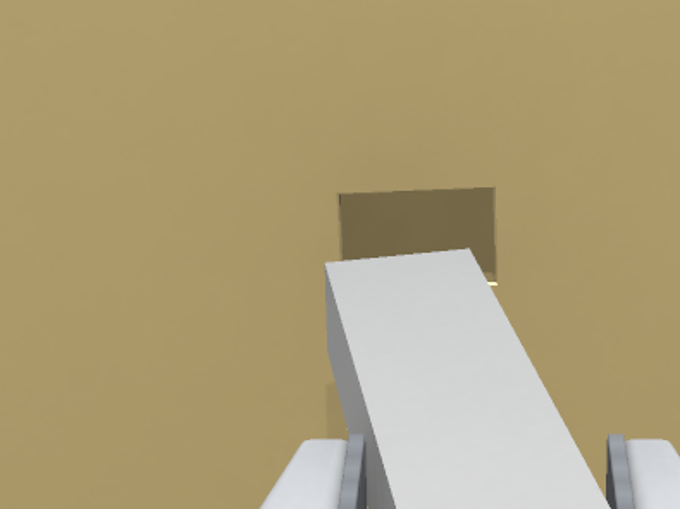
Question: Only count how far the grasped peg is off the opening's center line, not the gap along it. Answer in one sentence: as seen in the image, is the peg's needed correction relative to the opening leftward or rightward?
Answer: Its needed correction is rightward.
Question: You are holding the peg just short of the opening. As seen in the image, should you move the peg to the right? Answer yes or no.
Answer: Yes
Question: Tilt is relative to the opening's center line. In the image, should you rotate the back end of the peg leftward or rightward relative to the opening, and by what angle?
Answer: Leftward, 9.8°
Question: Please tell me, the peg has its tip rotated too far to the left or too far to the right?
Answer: Too far to the left.
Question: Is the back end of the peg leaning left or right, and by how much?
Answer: Right, 9.8°
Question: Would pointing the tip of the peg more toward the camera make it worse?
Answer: No
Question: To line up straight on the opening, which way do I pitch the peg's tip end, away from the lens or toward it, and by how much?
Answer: Toward the lens, 5.1°
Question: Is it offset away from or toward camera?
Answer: Away
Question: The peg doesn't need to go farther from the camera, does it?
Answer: No, it doesn't.
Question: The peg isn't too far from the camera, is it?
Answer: Yes, it is.
